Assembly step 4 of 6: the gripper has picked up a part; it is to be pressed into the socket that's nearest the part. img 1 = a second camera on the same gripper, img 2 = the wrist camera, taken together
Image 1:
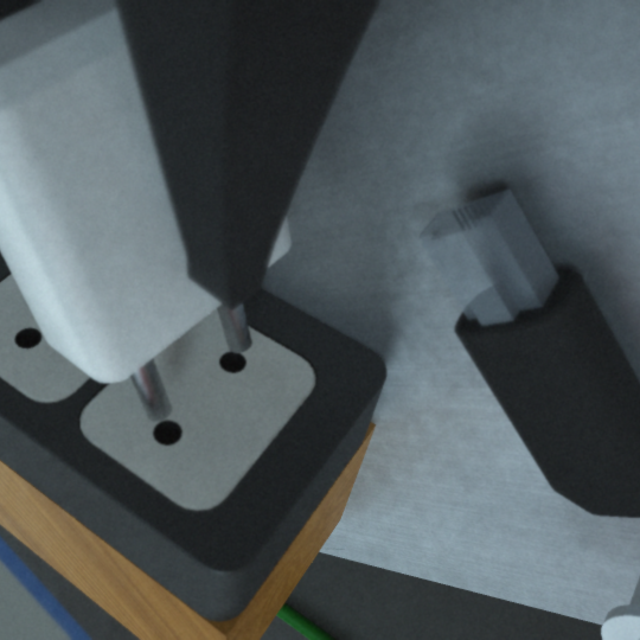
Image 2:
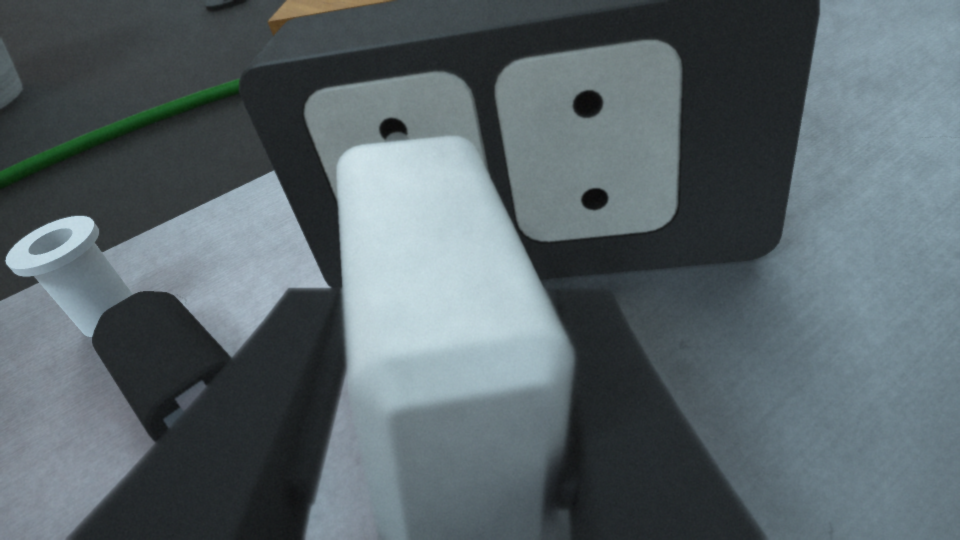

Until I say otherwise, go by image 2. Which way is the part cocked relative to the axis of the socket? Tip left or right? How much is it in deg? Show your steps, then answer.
Tip at (402, 193)
50 mm back along its center line: (451, 406)
If it were straight, that would be at (334, 437)
The difference has a component of 101.7 px right
At about 8.77 px/mm, that's 101.7 / 8.77 = 11.6 mm
Its back end leans asin(11.6 / 50) = 13° that way, so its tip points left
So: 13° left
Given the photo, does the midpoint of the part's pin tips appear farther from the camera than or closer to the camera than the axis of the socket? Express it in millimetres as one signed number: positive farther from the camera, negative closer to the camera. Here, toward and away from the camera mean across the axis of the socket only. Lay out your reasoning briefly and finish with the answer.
Image 2: tip at (402, 193), socket at (407, 177)
Image 1: tip at (201, 378), socket at (201, 396)
Let g be the gap along the axis, d the offset away from image 2's camera, and s the offset to the right in image 2
s ≈ -0.1 mm
In image 2 it looks 3.0 mm out along the axis: 0.56 g + 0.83 d = 3.0
In image 1 it looks -0.1 mm across the axis (right is positive): 0.9 d - 0.45 s = -0.1
Solving: g = 5.6 mm, d = -0.2 mm
So: -0.2
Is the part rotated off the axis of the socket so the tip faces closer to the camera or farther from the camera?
farther
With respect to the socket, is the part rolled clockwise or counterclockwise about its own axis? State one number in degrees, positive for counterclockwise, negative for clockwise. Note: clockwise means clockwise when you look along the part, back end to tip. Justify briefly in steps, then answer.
Across its tip, its midline runs from (390, 194) to (414, 191)
Matched to the socket, that would run from (390, 196) to (413, 190)
So it's rolled about 10° clockwise
So: -10
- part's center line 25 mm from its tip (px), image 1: (163, 265)
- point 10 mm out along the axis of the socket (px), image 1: (202, 362)
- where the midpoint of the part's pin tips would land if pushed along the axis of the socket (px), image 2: (407, 176)
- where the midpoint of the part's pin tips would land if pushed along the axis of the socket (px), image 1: (201, 396)
